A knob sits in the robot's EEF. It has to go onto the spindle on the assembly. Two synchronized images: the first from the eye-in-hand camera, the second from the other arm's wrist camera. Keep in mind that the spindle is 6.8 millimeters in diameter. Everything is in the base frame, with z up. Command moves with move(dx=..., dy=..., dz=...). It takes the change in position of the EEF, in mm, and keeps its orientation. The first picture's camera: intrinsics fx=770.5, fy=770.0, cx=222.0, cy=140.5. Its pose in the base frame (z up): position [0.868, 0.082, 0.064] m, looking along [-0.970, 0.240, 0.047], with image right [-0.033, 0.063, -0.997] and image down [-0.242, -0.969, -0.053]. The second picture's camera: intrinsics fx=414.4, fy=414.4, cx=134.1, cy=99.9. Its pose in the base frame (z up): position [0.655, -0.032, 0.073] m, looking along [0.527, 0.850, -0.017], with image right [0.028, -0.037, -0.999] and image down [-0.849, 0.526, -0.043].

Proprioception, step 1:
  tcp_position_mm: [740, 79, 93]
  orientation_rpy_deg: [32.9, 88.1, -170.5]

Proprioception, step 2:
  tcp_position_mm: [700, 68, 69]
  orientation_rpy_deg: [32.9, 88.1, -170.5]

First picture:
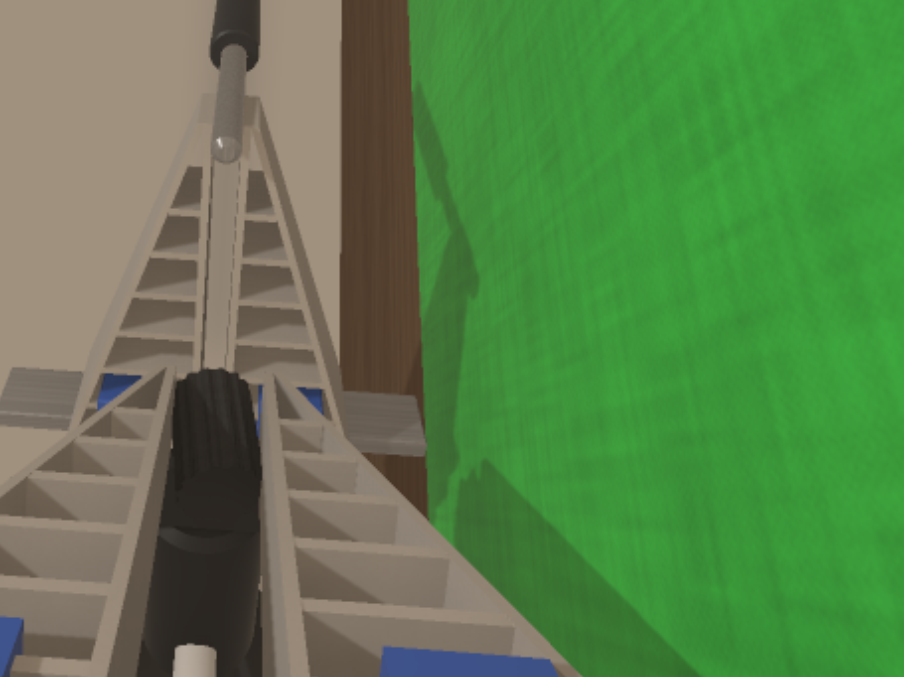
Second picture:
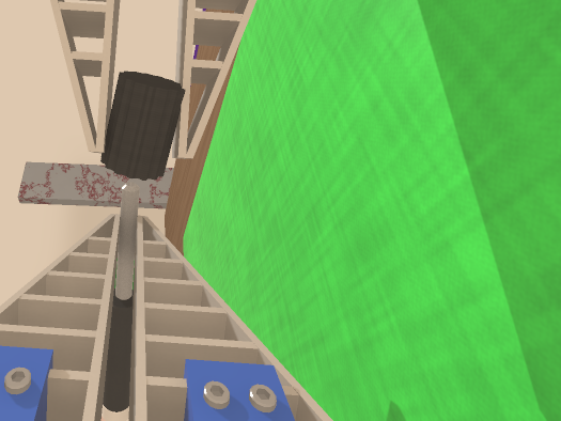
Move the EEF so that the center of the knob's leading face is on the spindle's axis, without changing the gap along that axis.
move(dx=31, dy=31, dz=-1)
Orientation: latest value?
[32.9, 88.1, -170.5]
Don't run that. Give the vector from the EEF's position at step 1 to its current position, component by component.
[-40, -11, -24]
